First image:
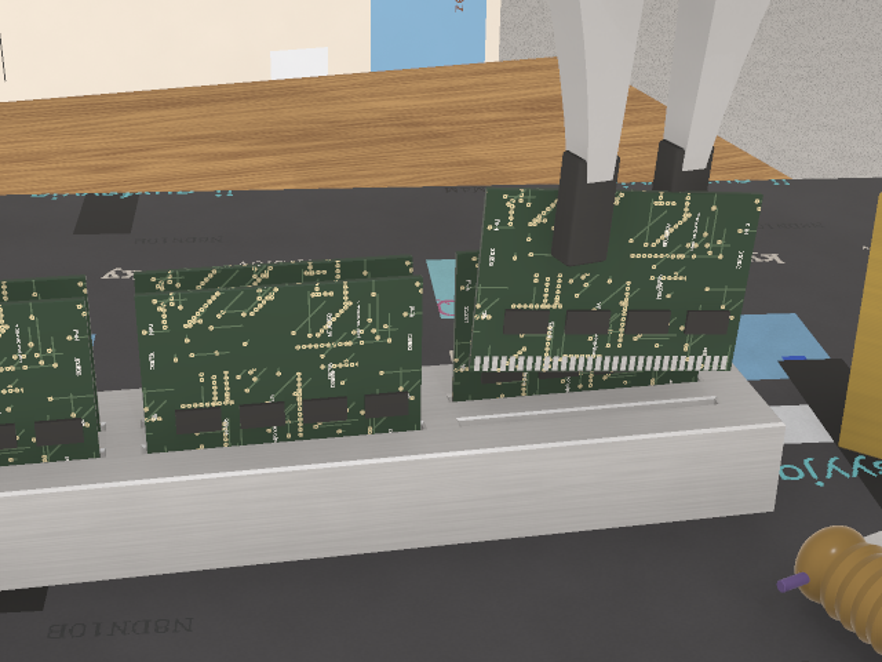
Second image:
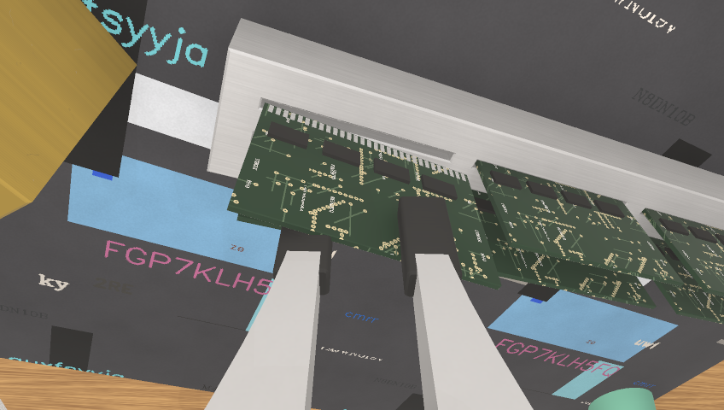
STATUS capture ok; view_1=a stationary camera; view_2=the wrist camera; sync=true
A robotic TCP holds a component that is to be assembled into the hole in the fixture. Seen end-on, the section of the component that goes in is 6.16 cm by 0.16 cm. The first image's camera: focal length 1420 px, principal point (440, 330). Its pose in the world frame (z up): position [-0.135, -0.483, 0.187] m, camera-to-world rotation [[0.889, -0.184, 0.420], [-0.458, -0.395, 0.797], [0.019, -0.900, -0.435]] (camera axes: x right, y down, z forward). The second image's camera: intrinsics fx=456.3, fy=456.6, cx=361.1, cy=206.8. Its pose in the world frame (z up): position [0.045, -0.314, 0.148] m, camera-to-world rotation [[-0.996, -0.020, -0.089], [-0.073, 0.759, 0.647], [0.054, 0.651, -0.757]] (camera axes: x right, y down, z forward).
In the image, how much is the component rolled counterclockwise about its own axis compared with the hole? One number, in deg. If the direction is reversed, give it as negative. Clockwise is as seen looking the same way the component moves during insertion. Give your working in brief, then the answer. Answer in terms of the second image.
Across its leading end, its midline runs from (267, 106) to (462, 175)
Matched to the hole, that would run from (266, 110) to (464, 171)
So it's rolled about 3° clockwise
=> -3
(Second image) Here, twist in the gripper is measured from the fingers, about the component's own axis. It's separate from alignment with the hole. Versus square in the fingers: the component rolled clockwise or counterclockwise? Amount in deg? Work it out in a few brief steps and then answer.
Across its leading end, its midline runs from (267, 106) to (462, 175)
Square in the fingers, that would run from (264, 139) to (475, 145)
So it's rolled about 21° clockwise
=> 21° clockwise
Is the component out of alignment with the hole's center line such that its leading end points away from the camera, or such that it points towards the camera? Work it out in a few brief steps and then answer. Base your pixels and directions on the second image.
Leading end at (370, 142)
30 mm back along its center line: (372, 210)
If it were straight, that would be at (379, 212)
The difference has a component of 3.2 px towards the camera
At about 3.23 px/mm, that's 3.2 / 3.23 = 1.0 mm
Its rear end leans asin(1.0 / 30) = 2° that way, so its leading end points away from the camera
=> Away
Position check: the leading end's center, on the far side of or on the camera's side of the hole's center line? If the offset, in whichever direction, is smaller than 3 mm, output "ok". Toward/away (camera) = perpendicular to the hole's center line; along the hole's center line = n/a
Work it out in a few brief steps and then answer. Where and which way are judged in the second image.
The second image: leading end at (370, 142), hole at (362, 132)
The first image: leading end at (601, 370), hole at (591, 410)
Let g be the gap along the axis, d the offset away from the second image's camera, and s the offset to the right in the second image
s ≈ 2.2 mm
In the second image it looks 3.1 mm out along the axis: 0.52 g + 0.85 d - 0.01 s = 3.1
In the first image it looks 9.4 mm out along the axis: 0.88 g + 0.34 d - 0.34 s = 9.4
Solving: g = 13.2 mm, d = -4.4 mm
=> Camera's side
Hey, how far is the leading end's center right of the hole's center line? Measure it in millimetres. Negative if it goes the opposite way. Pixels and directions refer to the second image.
2.2
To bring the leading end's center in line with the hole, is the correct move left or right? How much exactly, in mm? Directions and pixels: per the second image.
2.2 mm left
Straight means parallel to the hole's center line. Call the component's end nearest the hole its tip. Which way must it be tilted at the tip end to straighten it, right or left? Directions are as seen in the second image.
left
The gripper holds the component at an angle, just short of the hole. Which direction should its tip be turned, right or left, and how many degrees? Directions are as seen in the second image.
Left, 3 degrees
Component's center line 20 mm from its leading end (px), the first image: (612, 290)
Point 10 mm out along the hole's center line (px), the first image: (593, 373)
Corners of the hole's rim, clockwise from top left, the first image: (458, 418), (714, 396), (719, 403), (461, 425)
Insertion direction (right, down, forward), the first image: [-0.02, 0.90, 0.44]
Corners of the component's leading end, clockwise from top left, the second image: (268, 103), (463, 173), (461, 177), (267, 108)
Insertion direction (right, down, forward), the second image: [-0.05, -0.65, 0.76]
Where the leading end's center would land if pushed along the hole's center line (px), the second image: (367, 119)
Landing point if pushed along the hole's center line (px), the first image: (597, 421)
